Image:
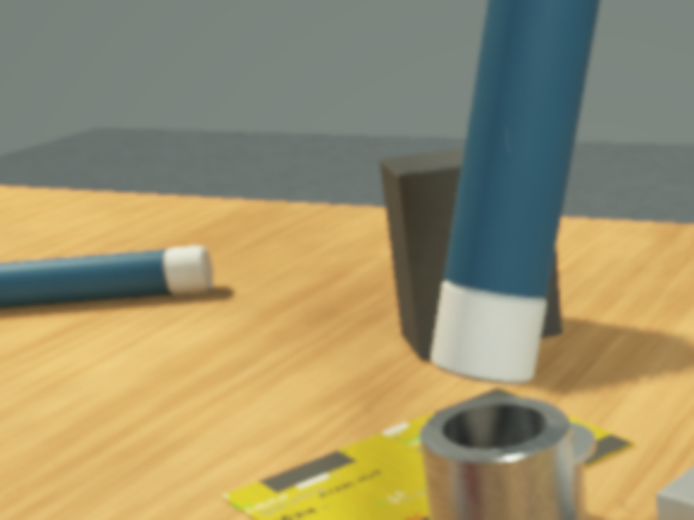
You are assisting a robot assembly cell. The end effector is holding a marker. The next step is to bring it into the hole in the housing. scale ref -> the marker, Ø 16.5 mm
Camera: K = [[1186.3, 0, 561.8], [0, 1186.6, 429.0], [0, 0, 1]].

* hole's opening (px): [494, 425]
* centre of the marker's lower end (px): [481, 373]
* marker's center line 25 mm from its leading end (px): [507, 216]
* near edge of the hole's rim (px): [496, 448]
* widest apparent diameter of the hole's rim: 105 px
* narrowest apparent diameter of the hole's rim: 44 px
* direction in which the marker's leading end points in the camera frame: [-0.18, 0.96, 0.23]
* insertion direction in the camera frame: [0.06, 0.90, 0.43]
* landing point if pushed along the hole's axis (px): [487, 430]
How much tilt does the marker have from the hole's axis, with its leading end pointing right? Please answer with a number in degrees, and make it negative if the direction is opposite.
-14.6
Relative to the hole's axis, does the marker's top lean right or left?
right
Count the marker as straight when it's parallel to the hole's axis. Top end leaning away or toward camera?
away
